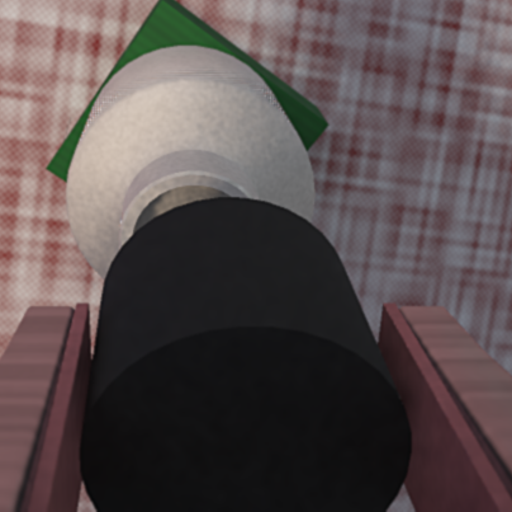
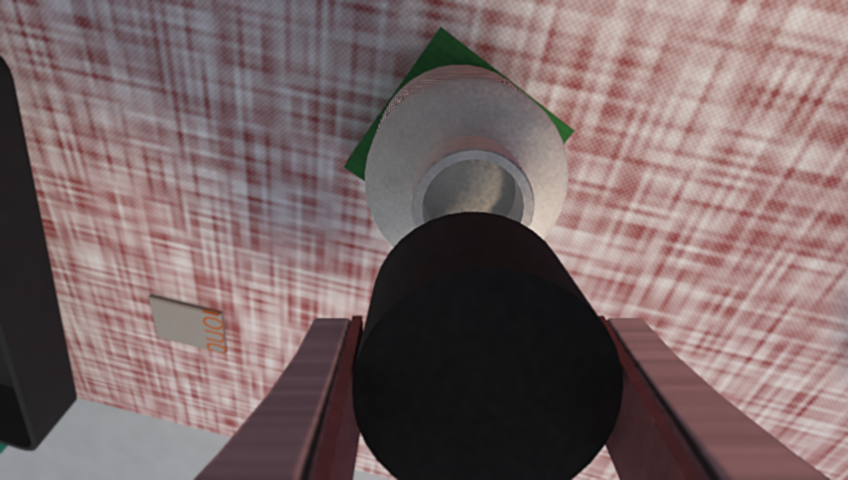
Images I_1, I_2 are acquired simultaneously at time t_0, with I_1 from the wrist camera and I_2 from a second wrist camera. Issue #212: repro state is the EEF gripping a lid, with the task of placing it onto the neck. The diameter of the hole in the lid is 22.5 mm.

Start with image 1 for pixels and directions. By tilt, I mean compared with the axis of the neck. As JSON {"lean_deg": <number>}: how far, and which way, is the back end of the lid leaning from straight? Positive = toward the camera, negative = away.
{"lean_deg": -4.6}
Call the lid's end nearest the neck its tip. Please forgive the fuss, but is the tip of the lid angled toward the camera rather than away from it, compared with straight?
Yes
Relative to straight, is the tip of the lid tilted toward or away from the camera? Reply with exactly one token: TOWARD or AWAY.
TOWARD
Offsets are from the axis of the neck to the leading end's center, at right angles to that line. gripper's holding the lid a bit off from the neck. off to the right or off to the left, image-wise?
to the right
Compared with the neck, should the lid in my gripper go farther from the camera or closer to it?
It should go farther from the camera.
